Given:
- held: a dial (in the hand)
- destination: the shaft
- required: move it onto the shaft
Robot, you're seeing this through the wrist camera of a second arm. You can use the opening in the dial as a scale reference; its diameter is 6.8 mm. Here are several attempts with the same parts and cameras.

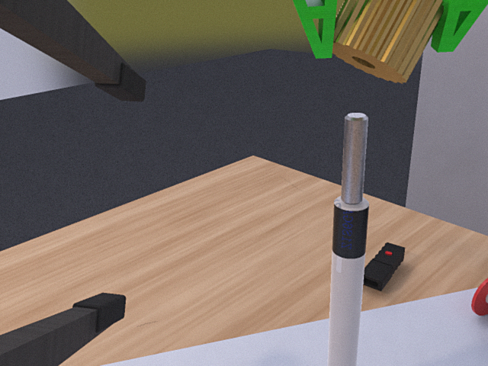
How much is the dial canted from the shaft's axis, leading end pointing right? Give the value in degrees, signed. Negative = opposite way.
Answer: -25

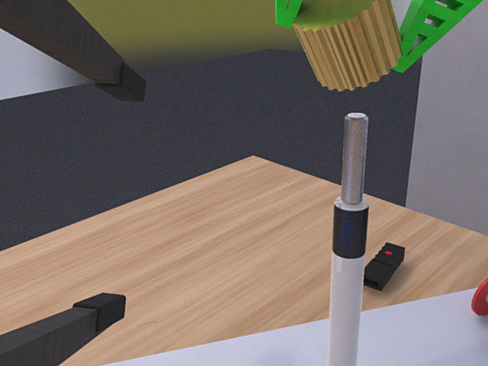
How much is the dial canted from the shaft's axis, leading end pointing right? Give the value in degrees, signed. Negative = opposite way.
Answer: 19

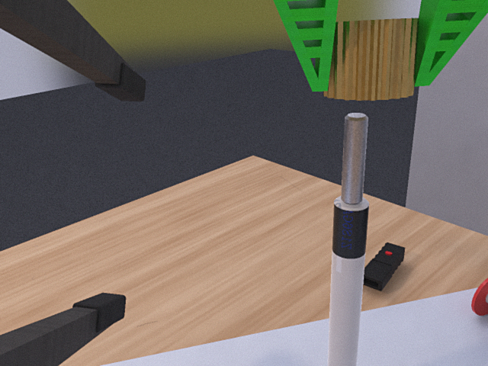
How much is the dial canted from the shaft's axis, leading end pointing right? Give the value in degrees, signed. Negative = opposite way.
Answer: 1

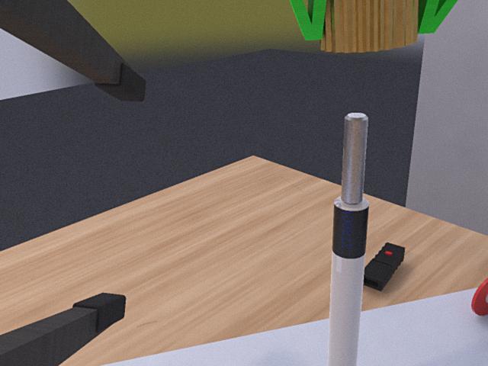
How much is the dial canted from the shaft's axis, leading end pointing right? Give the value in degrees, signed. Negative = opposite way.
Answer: 4

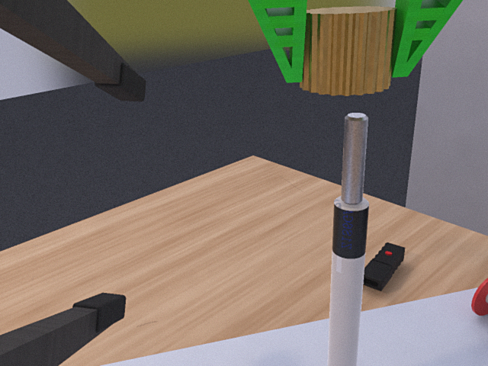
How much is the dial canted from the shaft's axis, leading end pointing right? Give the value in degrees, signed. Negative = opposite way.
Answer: 0

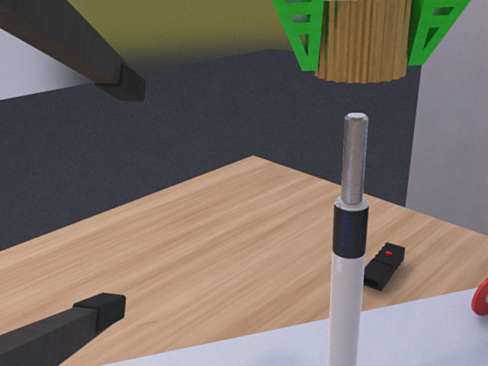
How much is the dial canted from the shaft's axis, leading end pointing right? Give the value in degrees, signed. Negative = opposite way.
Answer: 0
